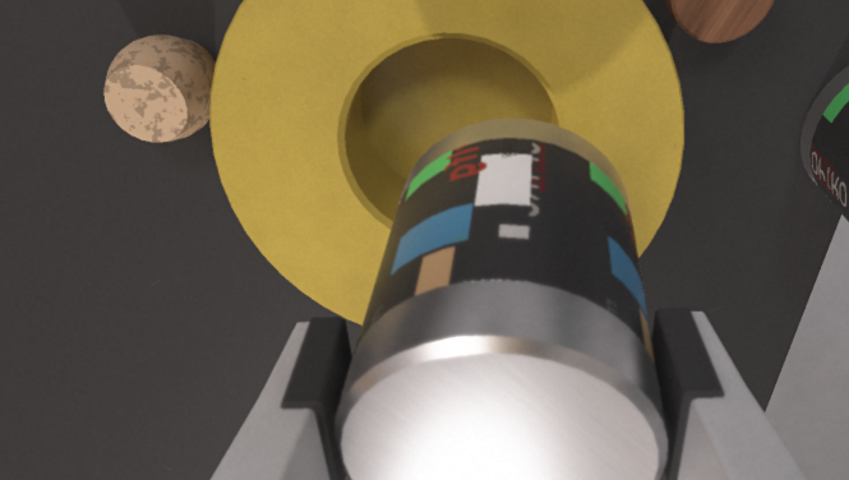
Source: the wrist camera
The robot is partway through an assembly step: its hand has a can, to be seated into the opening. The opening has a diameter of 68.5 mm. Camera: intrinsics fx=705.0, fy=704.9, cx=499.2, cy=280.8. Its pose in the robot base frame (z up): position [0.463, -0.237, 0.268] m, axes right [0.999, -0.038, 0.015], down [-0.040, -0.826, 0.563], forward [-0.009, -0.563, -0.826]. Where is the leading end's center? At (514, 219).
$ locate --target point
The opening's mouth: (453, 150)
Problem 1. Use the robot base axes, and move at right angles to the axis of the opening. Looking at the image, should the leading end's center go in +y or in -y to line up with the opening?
+y

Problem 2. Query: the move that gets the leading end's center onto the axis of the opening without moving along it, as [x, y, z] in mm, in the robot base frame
[-18.2, 8.9, 0.0]

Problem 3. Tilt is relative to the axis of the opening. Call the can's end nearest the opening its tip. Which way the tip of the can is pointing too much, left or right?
It points too much to the right.

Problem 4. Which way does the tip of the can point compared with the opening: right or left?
Right

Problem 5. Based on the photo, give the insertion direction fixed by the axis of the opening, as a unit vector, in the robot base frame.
[0.00, 0.00, -1.00]

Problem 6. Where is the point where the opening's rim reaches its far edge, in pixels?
(454, 243)

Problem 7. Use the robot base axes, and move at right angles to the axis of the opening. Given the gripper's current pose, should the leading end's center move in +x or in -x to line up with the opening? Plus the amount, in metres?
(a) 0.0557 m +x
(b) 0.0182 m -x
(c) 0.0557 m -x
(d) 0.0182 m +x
b

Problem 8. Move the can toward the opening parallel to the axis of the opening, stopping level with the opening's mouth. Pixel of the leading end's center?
(511, 173)

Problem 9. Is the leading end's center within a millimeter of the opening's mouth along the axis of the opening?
No

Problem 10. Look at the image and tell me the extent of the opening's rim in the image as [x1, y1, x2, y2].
[343, 40, 561, 242]

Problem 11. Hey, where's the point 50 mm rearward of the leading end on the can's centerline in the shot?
(506, 341)

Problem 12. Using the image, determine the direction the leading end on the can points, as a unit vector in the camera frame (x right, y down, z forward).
[0.05, -0.63, 0.77]

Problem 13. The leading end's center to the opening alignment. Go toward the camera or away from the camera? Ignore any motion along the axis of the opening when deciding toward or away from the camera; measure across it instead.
Toward

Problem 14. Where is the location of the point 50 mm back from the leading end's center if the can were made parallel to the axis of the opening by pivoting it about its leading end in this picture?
(521, 327)

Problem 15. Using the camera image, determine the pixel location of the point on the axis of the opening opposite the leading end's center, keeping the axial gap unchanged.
(449, 194)

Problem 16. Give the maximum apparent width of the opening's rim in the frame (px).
218 px

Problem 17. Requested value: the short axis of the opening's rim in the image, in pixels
201 px

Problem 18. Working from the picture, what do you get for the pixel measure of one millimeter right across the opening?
3.2

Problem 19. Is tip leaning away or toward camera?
toward

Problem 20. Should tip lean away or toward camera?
away

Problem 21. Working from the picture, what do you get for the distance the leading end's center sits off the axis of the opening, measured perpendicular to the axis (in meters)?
0.0202 m
